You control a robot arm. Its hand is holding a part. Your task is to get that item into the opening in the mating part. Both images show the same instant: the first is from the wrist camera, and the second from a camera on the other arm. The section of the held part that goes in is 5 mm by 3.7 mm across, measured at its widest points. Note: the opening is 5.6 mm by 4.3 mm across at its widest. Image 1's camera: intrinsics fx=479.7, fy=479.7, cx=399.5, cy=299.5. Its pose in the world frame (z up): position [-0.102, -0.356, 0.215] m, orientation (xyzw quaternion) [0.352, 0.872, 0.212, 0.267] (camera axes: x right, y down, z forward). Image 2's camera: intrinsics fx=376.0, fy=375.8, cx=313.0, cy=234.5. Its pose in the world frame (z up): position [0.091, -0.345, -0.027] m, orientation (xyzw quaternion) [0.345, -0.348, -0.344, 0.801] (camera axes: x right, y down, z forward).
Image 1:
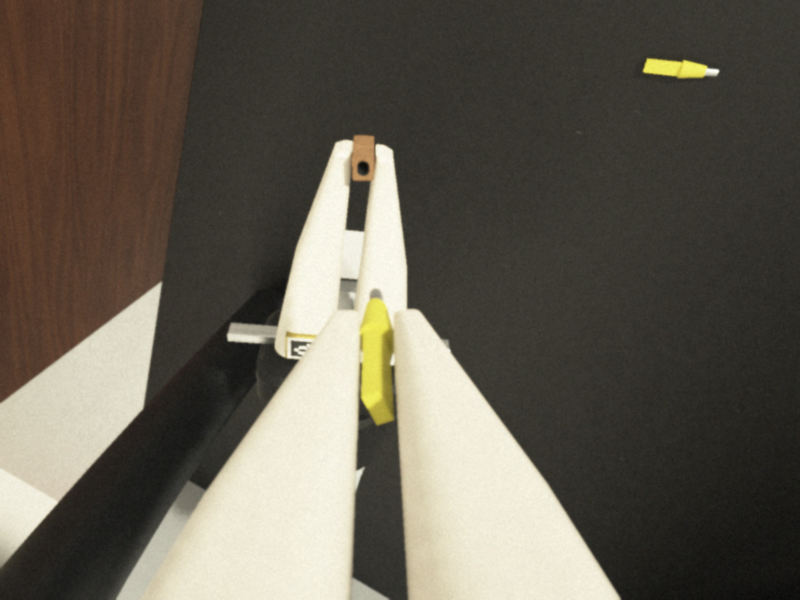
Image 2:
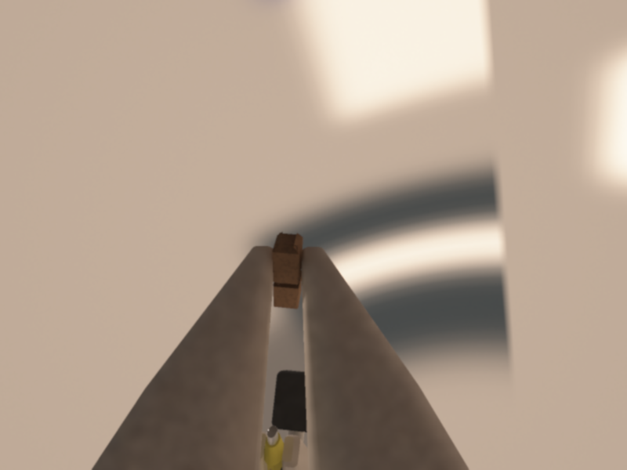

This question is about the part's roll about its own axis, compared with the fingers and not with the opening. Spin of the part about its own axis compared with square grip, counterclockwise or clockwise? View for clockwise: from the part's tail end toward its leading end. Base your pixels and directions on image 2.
counterclockwise

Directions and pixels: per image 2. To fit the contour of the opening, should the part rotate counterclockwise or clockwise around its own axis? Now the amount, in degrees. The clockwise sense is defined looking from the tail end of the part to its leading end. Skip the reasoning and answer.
22° clockwise

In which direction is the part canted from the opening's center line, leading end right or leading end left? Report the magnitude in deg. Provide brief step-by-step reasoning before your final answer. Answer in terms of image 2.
Leading end at (272, 431)
30 mm back along its center line: (275, 457)
If it were straight, that would be at (273, 467)
The difference has a component of 1.6 px right
At about 2.2 px/mm, that's 1.6 / 2.2 = 0.7 mm
Its tail end leans asin(0.7 / 30) = 1° that way, so its leading end points left
So: 1° left

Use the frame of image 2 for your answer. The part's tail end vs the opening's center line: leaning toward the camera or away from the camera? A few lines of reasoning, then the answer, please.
Leading end at (272, 431)
30 mm back along its center line: (275, 457)
If it were straight, that would be at (273, 467)
The difference has a component of 9.6 px away from the camera
At about 2.31 px/mm, that's 9.6 / 2.31 = 4.2 mm
Its tail end leans asin(4.2 / 30) = 8° that way, so its leading end points toward the camera
So: away

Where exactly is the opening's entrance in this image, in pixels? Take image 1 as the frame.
(363, 168)

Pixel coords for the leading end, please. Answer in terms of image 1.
(376, 295)

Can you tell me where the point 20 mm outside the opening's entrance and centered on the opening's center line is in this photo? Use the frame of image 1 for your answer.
(362, 191)

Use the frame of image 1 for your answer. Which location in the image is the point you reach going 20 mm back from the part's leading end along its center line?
(377, 334)

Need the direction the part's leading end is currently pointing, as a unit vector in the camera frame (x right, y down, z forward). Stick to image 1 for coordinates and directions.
[-0.05, -0.50, 0.87]

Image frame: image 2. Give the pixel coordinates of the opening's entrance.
(287, 297)

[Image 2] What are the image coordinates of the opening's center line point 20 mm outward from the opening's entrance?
(287, 338)

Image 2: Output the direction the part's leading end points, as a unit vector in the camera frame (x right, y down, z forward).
[0.03, -0.74, -0.67]

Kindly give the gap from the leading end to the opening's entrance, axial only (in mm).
64.7

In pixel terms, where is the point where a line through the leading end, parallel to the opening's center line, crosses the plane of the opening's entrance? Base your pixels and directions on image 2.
(268, 320)

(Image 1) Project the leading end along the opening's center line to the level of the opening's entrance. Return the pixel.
(375, 194)

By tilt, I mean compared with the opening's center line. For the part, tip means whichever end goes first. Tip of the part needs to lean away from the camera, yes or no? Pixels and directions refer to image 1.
No

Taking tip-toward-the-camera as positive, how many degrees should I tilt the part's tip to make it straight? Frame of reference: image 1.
8 degrees
